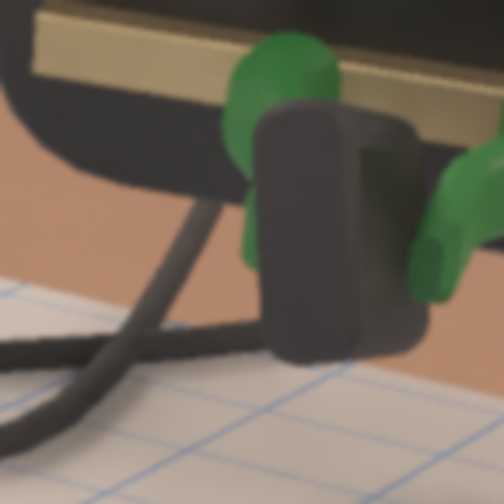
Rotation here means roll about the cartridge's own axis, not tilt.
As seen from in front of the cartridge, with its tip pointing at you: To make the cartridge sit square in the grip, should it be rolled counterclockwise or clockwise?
clockwise
